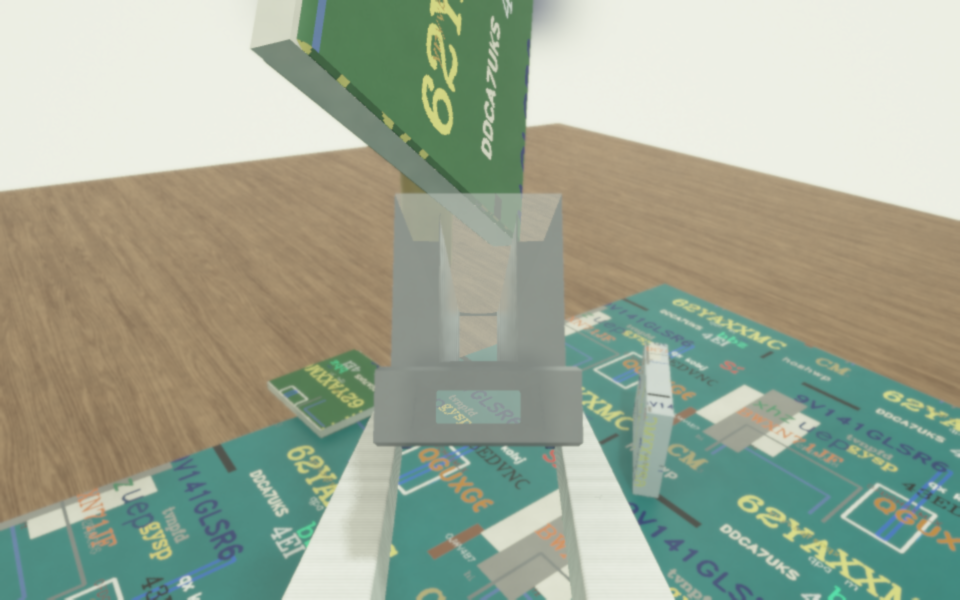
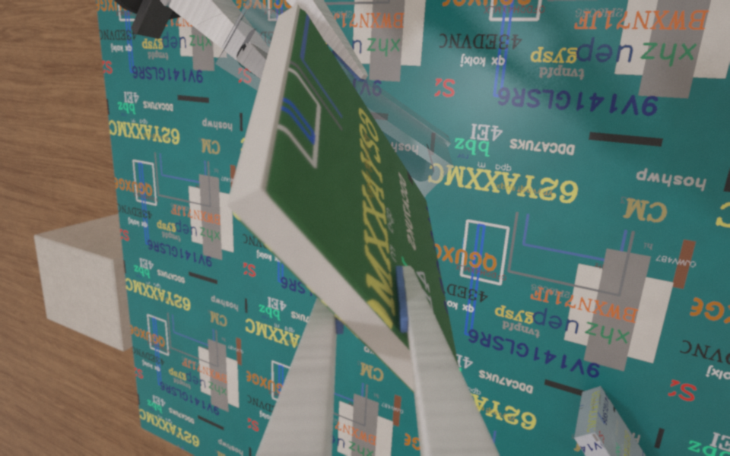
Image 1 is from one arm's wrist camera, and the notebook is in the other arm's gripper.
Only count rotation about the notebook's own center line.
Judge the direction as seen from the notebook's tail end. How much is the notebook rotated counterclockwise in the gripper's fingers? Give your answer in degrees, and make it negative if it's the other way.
28
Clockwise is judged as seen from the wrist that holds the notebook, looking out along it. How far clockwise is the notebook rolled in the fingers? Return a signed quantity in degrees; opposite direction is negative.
-28
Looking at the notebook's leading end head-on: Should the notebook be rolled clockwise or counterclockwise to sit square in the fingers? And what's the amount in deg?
counterclockwise, 28 degrees
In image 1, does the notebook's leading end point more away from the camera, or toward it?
toward
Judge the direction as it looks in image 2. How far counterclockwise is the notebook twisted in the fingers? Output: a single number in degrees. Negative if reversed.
28
